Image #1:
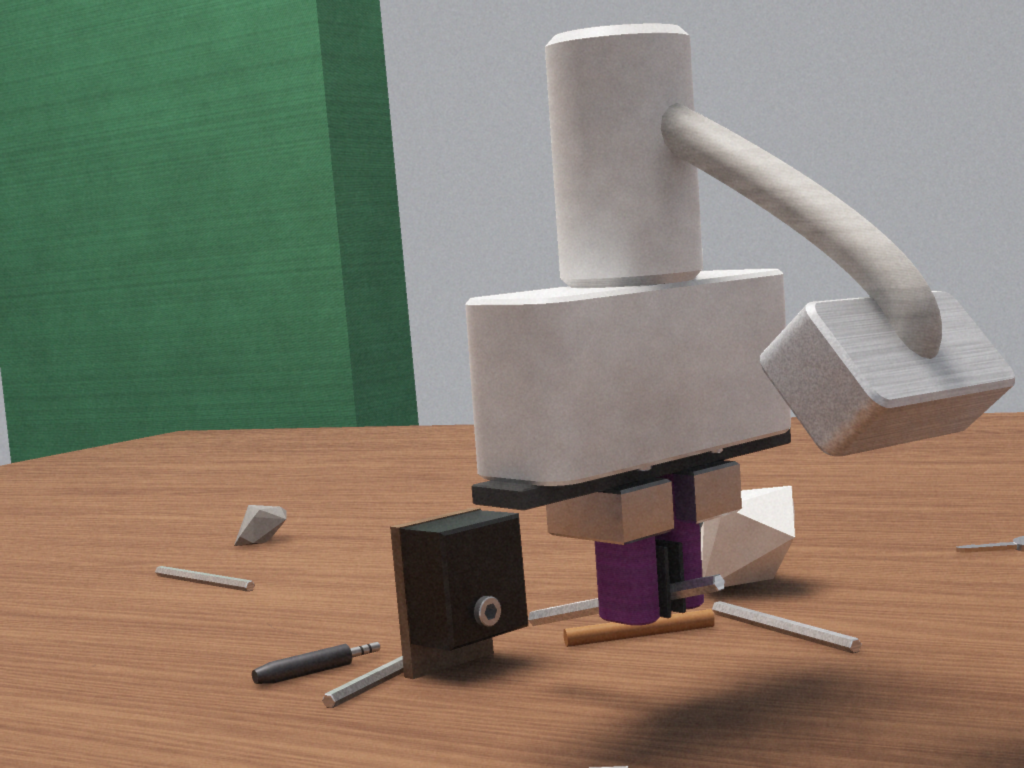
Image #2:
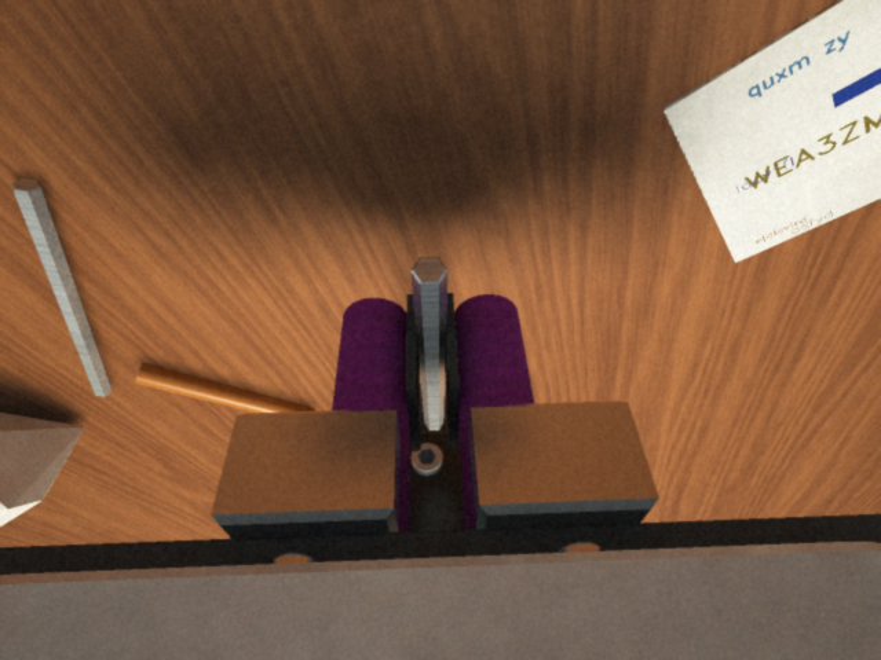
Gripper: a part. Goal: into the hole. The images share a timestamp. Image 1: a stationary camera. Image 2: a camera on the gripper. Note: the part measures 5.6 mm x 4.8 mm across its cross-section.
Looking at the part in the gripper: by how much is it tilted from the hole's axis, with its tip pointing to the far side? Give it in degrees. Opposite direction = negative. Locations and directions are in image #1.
4
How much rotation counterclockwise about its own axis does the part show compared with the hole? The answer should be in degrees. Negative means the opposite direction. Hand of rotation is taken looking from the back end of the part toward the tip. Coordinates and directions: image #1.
0
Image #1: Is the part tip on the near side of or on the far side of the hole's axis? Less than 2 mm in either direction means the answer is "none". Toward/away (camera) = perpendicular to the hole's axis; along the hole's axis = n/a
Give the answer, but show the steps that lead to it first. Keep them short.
Image #1: tip at x=533, y=618, hole at x=490, y=611
Image #2: tip at x=434, y=422, hole at x=426, y=456
Let g be the gap along the axis, d the offset away from image #1's camera, and s the offset downward in image #1
s ≈ 0.2 mm
In image #1 it looks 14.7 mm out along the axis: 0.69 g + 0.72 d = 14.7
In image #2 it looks 2.7 mm across the axis (right is positive): -0.93 d + 0.36 s = 2.7
Solving: g = 24.3 mm, d = -2.8 mm
Answer: Near side
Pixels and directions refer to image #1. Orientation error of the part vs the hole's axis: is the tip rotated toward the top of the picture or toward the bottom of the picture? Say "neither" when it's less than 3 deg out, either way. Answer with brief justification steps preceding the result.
Tip at x=533, y=618
50 mm back along its center line: x=638, y=598
If it were straight, that would be at x=644, y=634
The difference has a component of 35.2 px toward the top of the picture
At about 3.19 px/mm, that's 35.2 / 3.19 = 11.0 mm
Its back end leans asin(11.0 / 50) = 13° that way, so its tip points toward the bottom of the picture
Answer: Down
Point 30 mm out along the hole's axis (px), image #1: x=551, y=620
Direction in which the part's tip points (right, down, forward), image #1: [-0.65, 0.24, 0.72]
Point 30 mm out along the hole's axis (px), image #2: x=424, y=411
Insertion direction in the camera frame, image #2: [0.00, 0.63, 0.78]
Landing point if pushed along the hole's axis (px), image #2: x=435, y=458
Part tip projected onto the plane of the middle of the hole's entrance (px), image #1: x=485, y=611
